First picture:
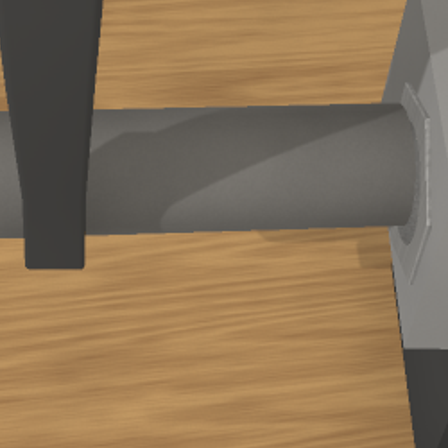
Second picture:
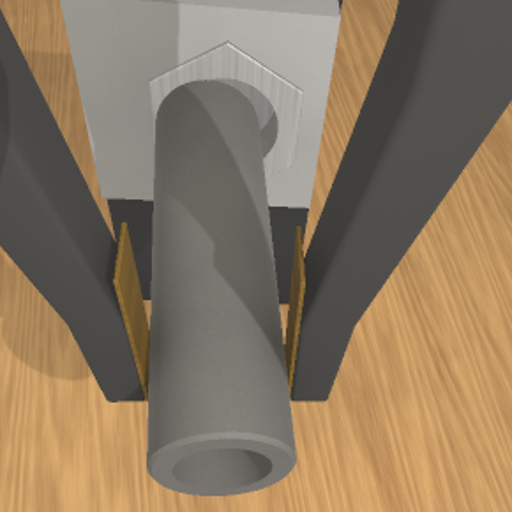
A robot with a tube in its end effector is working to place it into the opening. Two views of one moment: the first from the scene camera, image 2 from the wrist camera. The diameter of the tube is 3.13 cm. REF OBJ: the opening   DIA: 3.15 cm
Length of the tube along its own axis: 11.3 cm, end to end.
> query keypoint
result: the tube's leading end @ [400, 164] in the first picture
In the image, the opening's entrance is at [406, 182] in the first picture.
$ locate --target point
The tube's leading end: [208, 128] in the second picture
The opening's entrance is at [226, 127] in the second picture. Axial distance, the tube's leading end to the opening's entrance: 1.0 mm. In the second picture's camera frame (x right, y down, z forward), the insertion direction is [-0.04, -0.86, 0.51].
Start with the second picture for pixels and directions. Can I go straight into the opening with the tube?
No. Swing the tube's tail end 3° to the left, pivoting on its tip. Shift the tube 6 mm to the right. Then guide it straight in.
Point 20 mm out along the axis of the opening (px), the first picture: [328, 180]
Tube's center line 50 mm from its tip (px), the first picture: [204, 169]
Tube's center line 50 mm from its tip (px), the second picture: [213, 249]
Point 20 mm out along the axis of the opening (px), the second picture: [225, 171]
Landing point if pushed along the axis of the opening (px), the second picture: [208, 126]
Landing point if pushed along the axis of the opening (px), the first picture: [404, 164]
